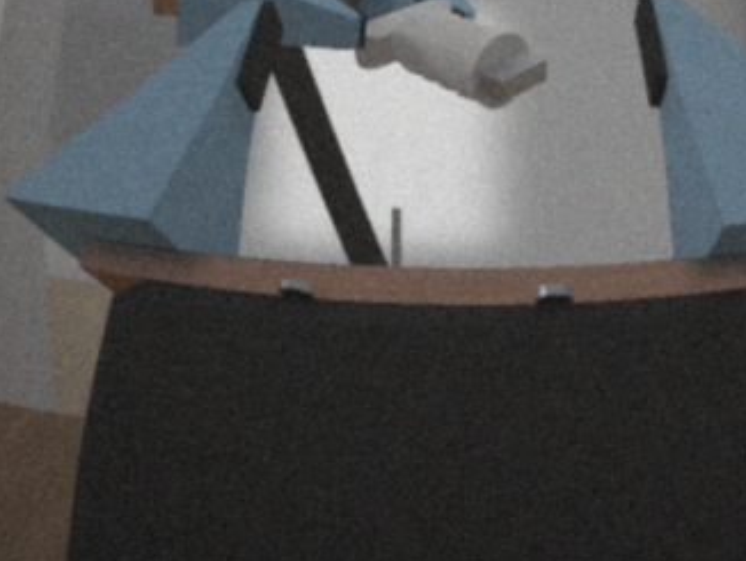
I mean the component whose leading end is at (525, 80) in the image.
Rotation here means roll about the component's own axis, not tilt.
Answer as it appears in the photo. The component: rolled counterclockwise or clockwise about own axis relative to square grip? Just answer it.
counterclockwise

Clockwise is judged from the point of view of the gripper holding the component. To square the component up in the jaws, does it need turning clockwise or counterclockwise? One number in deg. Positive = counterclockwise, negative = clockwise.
15.9

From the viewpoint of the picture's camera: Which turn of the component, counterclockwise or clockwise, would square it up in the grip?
clockwise

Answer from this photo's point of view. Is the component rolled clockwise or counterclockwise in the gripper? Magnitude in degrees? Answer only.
15.9° counterclockwise
